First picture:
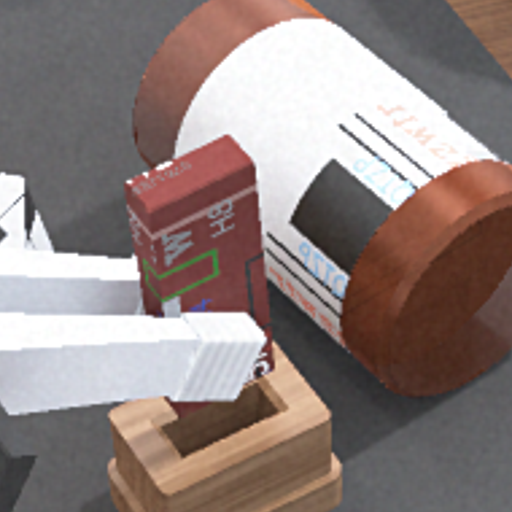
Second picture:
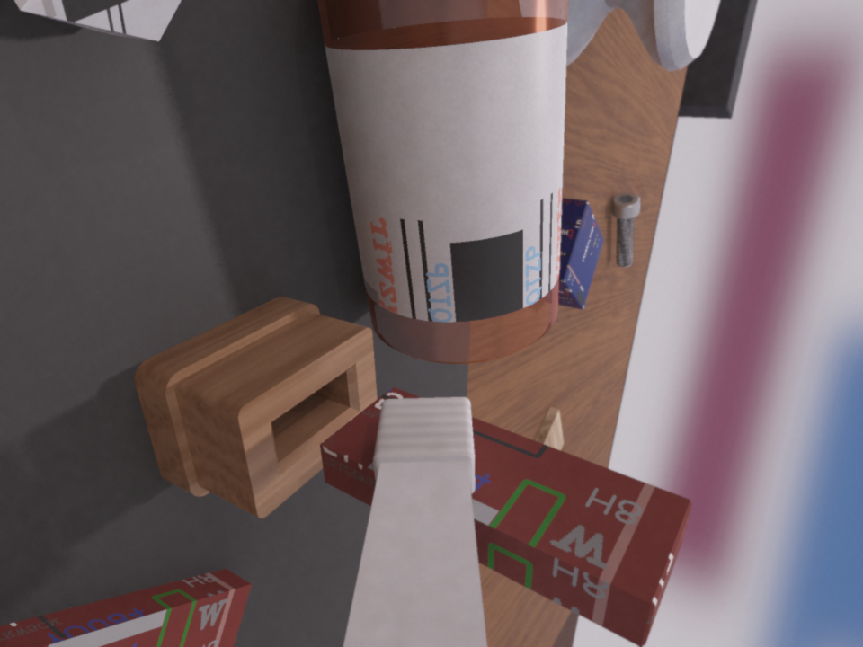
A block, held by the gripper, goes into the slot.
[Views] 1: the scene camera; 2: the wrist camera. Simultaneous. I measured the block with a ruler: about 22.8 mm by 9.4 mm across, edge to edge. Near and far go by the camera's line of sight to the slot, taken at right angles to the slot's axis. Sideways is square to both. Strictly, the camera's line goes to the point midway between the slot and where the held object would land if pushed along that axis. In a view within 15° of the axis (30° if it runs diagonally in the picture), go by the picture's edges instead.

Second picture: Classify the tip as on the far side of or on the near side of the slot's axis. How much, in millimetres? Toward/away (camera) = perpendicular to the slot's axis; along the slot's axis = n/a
0.0 mm

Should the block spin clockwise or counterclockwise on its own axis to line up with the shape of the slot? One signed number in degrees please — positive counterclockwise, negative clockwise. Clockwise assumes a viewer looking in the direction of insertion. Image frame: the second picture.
-2

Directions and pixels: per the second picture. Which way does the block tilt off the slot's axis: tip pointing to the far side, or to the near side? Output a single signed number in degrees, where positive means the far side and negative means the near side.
+1

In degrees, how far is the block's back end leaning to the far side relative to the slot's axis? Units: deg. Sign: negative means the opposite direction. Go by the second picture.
-1

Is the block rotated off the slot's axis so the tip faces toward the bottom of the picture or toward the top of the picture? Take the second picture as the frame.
Up
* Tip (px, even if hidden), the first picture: (216, 381)
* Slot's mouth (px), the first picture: (219, 414)
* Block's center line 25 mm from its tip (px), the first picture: (206, 302)
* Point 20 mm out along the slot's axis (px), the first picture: (214, 351)
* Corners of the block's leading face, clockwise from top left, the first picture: (160, 391), (250, 344), (272, 370), (181, 418)
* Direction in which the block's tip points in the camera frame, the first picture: [0.03, 0.66, 0.75]
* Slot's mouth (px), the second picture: (319, 416)
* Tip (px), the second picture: (359, 431)
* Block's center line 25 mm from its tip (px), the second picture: (462, 477)
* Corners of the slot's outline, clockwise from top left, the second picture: (277, 424), (351, 372), (355, 409), (283, 465)
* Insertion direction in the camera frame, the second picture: [-0.85, -0.21, 0.48]
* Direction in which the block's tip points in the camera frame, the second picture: [-0.83, -0.25, 0.50]
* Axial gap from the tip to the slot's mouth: 10.8 mm
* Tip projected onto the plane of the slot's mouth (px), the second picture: (319, 416)
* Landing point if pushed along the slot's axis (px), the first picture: (219, 414)
